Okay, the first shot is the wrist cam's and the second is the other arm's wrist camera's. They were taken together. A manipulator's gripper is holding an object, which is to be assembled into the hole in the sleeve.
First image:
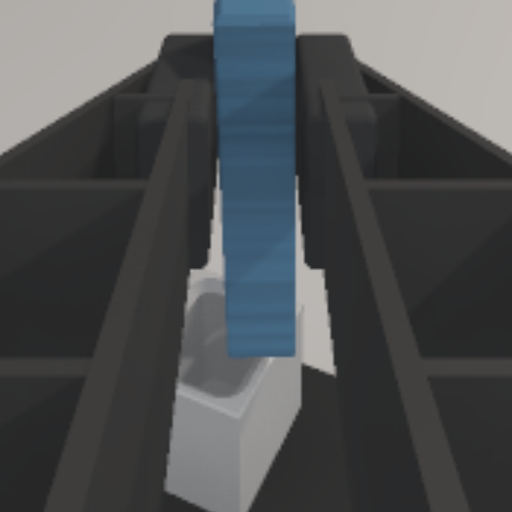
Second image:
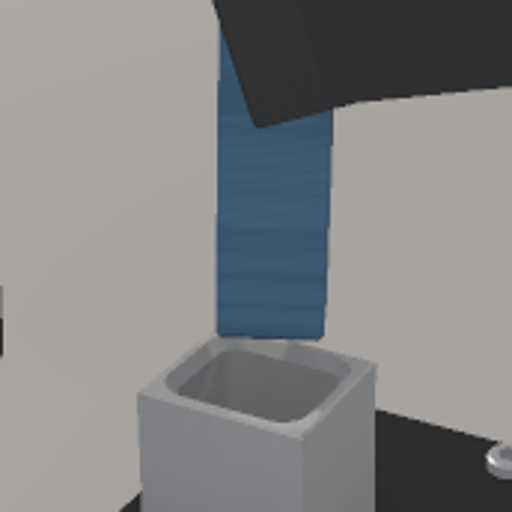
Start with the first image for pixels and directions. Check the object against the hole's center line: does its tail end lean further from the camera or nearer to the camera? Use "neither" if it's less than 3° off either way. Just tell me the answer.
neither
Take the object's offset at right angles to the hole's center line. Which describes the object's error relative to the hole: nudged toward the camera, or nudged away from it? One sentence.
It's nudged toward the camera.
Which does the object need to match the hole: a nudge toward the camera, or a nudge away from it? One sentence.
It needs a nudge away from the camera.
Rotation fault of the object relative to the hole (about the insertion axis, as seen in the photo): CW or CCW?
CCW
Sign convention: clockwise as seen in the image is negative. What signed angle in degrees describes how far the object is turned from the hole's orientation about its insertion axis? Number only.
25
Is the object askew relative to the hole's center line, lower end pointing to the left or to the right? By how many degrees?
right, 1°
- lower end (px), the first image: (261, 323)
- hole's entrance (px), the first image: (216, 334)
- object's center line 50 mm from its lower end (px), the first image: (255, 66)
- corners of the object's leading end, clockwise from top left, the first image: (234, 291), (288, 291), (290, 357), (232, 358)
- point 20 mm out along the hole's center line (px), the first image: (213, 239)
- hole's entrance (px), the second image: (258, 375)
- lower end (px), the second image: (272, 323)
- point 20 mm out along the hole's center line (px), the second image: (256, 237)
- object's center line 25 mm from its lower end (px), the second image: (276, 154)
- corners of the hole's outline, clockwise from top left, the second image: (169, 384), (227, 335), (345, 366), (292, 419)
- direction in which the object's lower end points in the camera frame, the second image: [-0.05, 0.95, 0.31]
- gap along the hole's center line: 3.7 mm
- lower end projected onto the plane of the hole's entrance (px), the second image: (272, 347)
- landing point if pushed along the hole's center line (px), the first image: (261, 340)
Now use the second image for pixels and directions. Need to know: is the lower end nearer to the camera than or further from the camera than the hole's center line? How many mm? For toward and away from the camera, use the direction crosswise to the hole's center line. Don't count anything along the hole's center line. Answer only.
further, 7.2 mm
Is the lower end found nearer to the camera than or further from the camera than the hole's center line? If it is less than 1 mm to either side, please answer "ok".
further
